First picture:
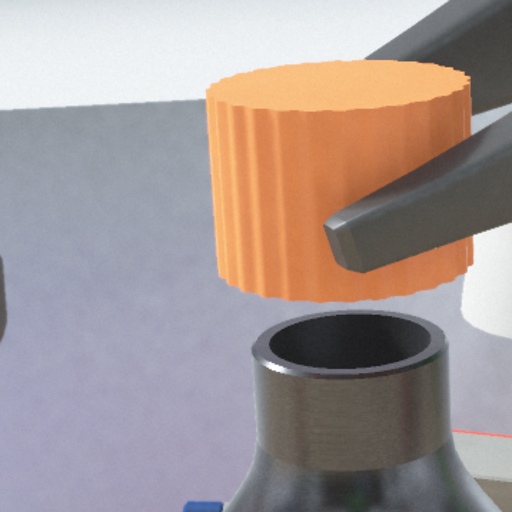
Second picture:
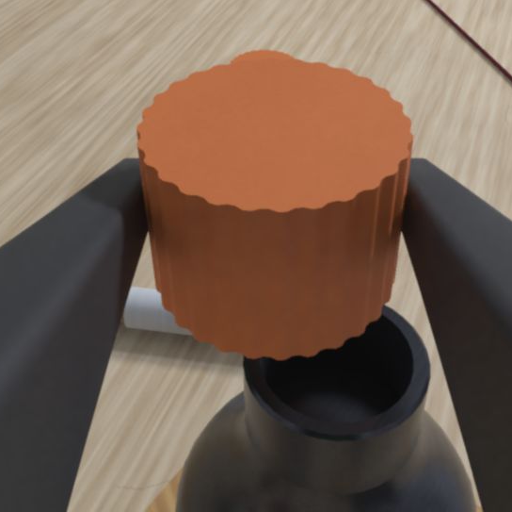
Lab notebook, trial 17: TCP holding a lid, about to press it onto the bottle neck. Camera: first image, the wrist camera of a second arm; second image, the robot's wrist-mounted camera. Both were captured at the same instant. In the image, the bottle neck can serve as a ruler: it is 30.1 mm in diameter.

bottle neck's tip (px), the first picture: (350, 340)
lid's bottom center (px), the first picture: (346, 261)
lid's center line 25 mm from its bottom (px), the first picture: (338, 88)
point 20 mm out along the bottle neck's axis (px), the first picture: (344, 213)
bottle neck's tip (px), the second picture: (336, 356)
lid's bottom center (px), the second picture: (274, 265)
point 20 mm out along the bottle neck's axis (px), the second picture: (343, 265)
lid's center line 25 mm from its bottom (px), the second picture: (274, 128)
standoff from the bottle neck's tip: 16 mm
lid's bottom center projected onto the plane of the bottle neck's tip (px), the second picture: (274, 334)
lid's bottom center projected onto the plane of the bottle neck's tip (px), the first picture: (350, 365)
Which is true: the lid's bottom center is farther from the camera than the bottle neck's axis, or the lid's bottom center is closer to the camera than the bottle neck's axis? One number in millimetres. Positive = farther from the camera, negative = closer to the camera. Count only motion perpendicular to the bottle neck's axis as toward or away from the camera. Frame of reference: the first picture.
-11
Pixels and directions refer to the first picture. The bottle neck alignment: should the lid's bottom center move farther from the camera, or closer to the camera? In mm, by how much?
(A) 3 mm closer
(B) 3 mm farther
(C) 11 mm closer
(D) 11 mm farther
D
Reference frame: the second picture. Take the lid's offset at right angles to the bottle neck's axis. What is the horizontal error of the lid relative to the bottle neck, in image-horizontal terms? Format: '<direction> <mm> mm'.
left 10 mm
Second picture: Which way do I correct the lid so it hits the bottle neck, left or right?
right
